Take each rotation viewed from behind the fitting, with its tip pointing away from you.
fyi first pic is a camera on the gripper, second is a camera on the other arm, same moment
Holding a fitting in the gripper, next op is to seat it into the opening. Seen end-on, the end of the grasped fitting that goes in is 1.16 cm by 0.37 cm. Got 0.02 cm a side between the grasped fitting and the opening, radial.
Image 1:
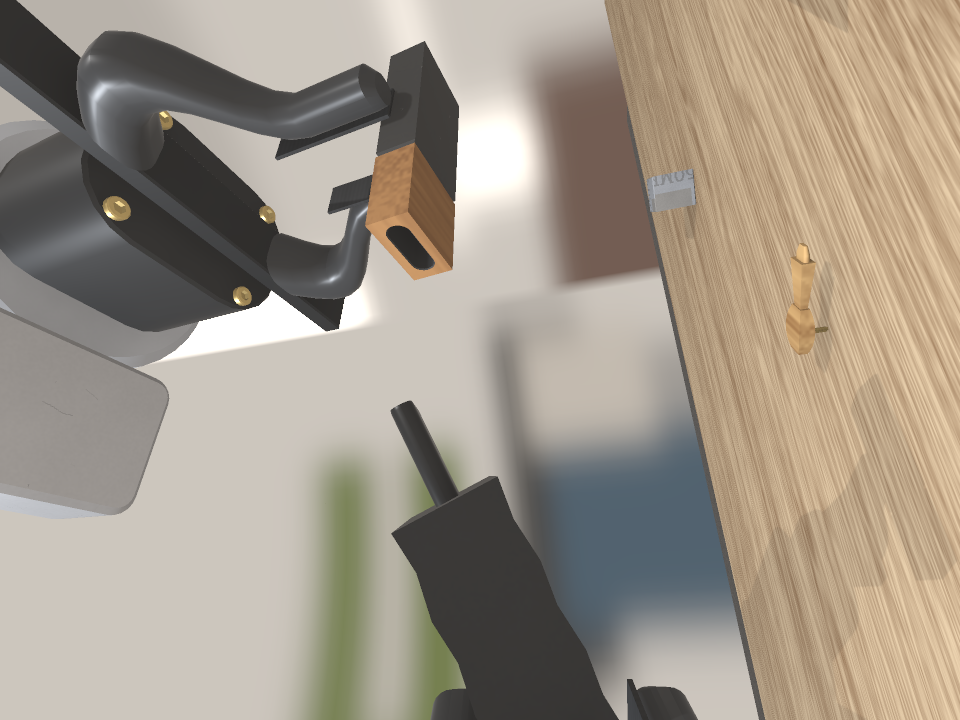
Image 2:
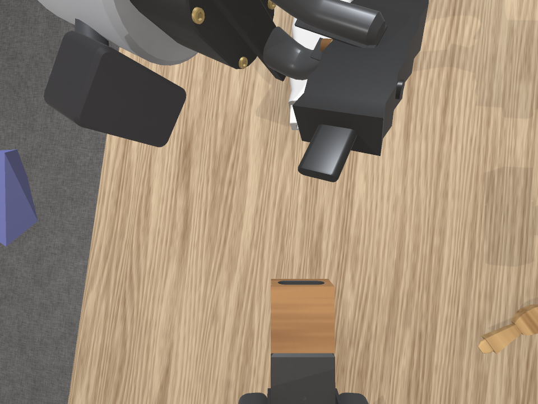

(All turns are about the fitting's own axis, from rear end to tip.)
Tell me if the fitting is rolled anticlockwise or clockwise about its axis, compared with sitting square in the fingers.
Clockwise

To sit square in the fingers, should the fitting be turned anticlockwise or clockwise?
Anticlockwise

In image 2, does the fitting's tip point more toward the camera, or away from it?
Toward
